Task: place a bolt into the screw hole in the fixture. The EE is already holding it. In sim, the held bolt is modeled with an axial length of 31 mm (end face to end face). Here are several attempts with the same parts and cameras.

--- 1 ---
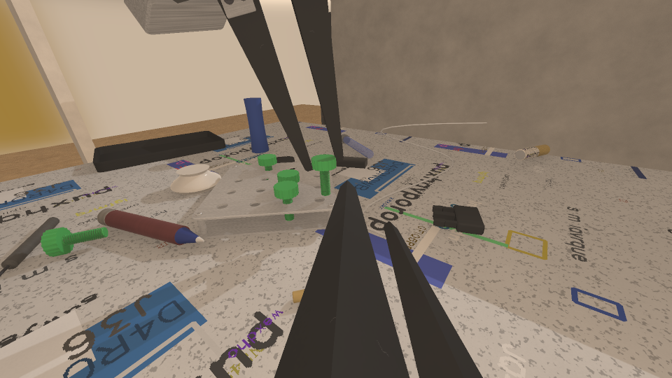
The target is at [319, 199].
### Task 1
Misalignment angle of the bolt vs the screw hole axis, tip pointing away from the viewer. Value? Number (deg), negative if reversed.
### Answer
-1
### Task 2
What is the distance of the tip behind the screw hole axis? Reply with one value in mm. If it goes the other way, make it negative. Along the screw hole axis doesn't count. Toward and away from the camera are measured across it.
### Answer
+0.5
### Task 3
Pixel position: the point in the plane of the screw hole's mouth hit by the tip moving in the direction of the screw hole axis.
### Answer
[326, 198]
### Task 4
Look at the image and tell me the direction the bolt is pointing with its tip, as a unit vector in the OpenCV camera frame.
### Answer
[0.04, 0.91, 0.41]
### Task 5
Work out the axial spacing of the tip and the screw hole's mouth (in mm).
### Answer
4.5

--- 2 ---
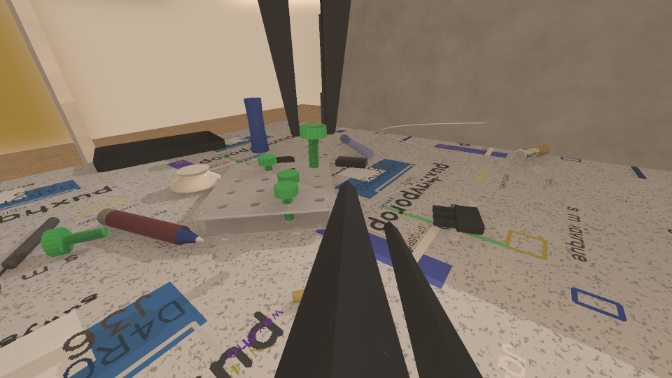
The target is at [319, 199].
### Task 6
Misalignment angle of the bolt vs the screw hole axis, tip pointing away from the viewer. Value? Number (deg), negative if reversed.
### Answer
-1
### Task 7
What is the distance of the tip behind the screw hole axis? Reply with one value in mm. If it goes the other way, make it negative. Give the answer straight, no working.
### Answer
-3.9
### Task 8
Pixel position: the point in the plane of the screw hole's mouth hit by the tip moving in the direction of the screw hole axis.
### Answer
[316, 201]
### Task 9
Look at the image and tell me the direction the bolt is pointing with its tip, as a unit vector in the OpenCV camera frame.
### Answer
[-0.01, 0.91, 0.42]
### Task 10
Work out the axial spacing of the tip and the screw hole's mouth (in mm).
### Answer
30.1

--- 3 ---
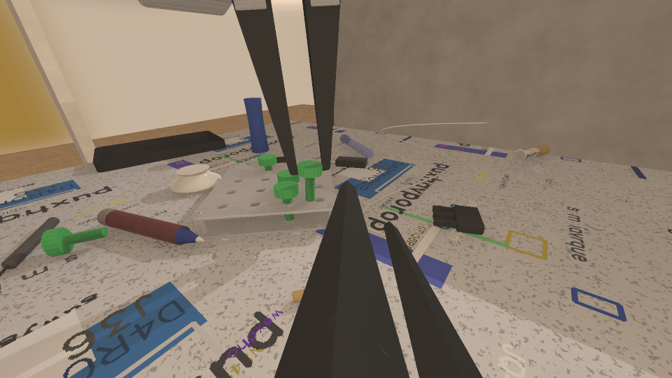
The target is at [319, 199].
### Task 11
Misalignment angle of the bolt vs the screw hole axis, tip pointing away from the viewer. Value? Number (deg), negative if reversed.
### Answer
0
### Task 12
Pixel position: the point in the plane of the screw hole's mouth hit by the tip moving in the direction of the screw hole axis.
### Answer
[310, 200]
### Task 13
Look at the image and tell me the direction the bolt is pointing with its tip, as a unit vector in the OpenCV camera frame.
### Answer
[-0.03, 0.91, 0.42]
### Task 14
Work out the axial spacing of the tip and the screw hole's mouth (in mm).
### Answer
0.4

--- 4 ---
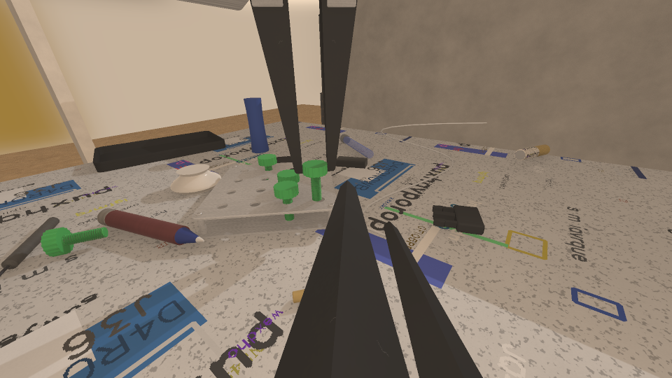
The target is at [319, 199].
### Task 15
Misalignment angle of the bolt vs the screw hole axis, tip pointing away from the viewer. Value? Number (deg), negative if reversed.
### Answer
0
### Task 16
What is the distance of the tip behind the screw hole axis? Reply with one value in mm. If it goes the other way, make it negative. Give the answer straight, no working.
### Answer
0.0
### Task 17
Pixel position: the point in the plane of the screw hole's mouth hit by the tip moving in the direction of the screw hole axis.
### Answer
[317, 199]
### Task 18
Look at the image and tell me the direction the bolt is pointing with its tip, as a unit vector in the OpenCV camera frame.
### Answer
[0.02, 0.90, 0.44]
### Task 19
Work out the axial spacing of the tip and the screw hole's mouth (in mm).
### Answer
0.5

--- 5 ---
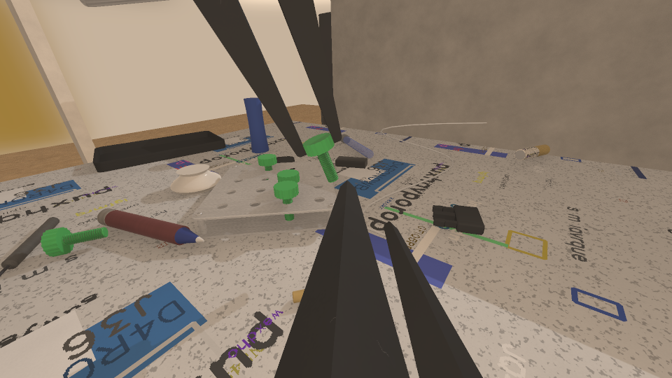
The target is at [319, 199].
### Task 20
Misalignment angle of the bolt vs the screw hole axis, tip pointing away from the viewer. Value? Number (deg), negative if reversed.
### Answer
+1
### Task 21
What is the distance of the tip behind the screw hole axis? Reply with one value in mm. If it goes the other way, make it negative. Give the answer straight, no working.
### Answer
-23.8
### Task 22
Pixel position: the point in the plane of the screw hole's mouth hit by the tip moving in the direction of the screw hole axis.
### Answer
[334, 213]
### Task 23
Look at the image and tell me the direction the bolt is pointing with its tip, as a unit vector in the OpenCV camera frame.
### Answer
[0.35, 0.83, 0.44]
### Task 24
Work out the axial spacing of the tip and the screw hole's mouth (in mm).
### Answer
27.4

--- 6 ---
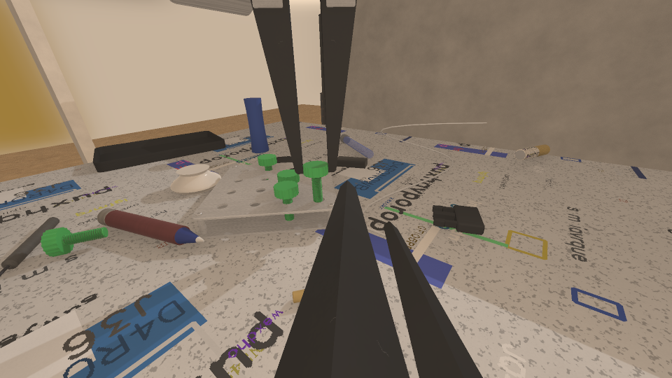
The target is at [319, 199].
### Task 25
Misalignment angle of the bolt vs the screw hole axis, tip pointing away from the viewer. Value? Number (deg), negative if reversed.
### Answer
-2
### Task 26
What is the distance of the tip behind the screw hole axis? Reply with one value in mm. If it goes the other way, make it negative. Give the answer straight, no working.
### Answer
-2.7
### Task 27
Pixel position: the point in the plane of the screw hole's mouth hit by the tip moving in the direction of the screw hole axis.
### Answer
[318, 201]
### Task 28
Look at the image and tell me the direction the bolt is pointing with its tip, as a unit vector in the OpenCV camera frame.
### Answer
[0.04, 0.92, 0.40]
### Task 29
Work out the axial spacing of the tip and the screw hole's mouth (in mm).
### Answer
0.5

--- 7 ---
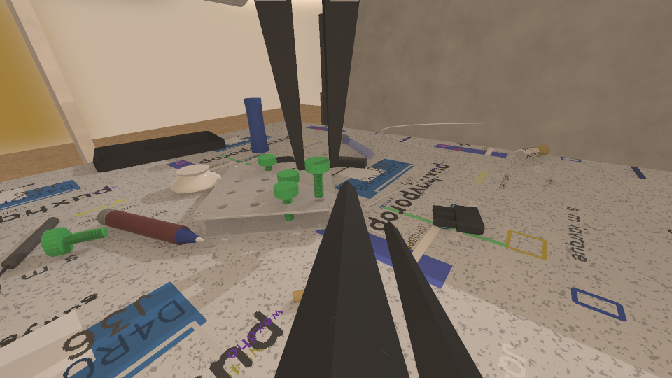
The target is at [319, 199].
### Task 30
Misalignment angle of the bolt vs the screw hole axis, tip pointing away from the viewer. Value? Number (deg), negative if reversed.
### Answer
0
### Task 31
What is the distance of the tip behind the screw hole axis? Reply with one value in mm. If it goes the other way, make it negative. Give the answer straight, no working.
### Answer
0.0
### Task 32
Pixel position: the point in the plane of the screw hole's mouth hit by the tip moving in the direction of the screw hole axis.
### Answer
[319, 199]
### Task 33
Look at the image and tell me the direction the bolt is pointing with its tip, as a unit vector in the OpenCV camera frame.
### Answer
[0.03, 0.90, 0.43]
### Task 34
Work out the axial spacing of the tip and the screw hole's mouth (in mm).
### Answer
3.2

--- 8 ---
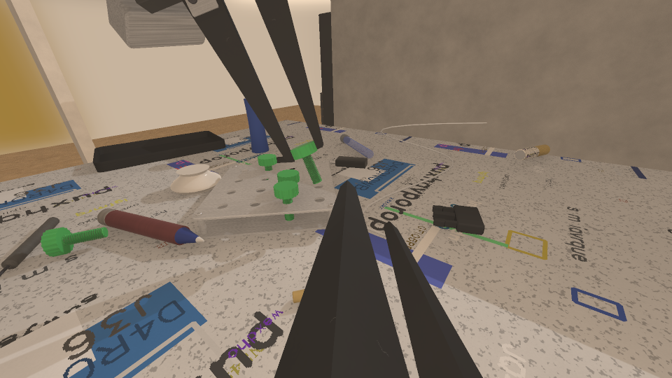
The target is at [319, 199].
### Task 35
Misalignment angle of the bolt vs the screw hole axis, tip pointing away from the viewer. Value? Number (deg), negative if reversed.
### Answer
-10
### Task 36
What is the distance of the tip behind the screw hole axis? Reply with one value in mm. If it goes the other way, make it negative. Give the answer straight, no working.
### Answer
-1.4
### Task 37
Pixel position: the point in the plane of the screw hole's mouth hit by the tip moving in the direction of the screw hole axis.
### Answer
[318, 200]
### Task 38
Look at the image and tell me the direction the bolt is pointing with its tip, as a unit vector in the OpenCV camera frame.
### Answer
[0.37, 0.89, 0.28]
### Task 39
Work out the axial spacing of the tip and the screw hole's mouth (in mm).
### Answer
16.3
